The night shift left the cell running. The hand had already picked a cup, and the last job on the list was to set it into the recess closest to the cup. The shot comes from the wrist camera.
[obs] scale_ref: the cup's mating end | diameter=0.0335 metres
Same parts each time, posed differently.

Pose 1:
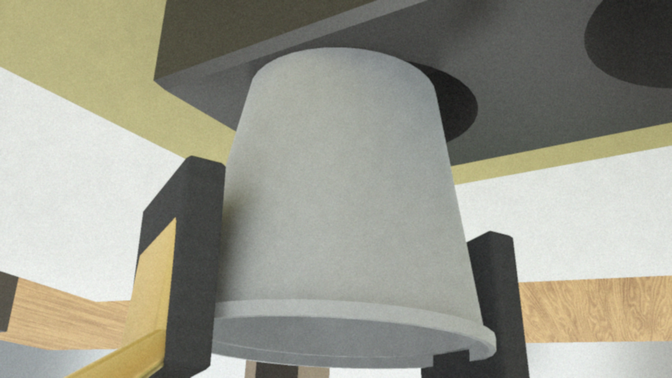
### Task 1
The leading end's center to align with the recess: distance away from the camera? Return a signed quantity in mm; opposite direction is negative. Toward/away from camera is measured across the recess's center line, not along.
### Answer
5.6
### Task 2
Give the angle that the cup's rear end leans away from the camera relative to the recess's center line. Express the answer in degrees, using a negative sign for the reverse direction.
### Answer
0
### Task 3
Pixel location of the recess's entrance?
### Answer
(373, 113)

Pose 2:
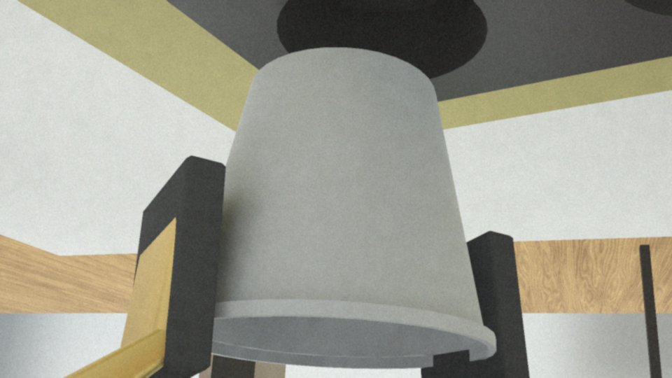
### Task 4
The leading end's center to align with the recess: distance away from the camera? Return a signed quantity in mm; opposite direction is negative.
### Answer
-1.1
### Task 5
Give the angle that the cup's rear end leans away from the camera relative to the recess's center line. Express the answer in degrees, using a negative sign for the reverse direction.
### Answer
-2
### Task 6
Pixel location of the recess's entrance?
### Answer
(380, 35)

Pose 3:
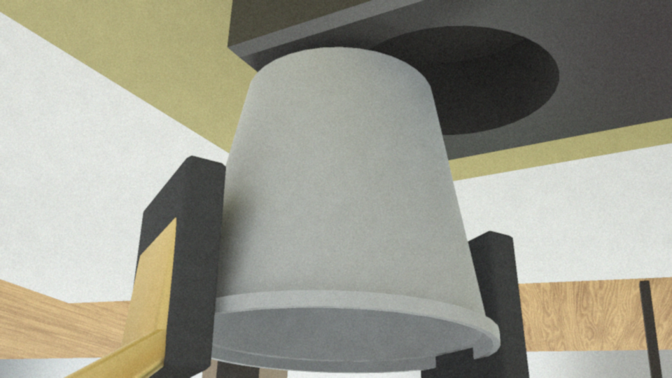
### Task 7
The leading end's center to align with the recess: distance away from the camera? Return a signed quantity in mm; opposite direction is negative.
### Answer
1.6
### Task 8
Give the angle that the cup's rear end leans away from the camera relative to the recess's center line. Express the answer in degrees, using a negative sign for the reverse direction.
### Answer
-1
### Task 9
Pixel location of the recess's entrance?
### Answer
(449, 88)

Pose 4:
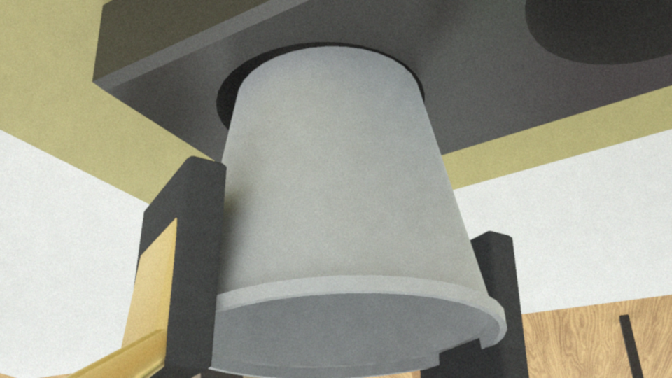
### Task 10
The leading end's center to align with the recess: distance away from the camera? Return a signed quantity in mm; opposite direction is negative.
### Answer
2.0
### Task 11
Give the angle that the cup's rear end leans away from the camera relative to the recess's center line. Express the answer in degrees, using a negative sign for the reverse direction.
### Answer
0
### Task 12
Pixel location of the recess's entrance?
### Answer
(321, 108)

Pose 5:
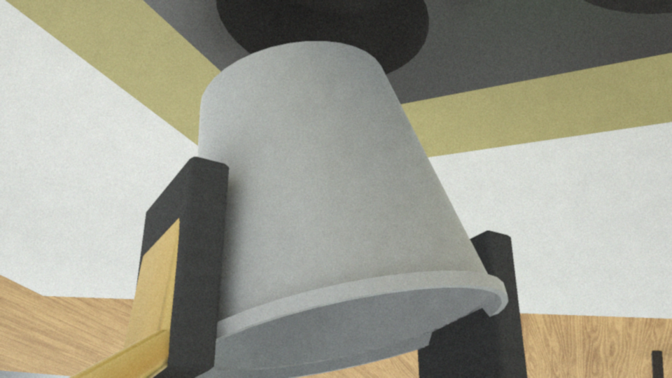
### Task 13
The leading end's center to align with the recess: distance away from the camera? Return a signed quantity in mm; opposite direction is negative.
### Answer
-6.1
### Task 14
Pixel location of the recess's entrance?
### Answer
(321, 19)

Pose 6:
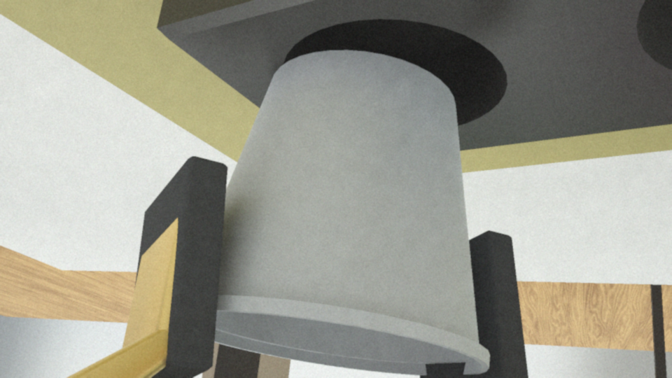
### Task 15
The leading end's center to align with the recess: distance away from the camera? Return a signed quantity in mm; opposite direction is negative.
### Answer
-5.5
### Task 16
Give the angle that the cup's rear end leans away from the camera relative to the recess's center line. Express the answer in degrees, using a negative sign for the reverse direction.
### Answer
0
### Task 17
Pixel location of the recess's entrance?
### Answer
(393, 84)
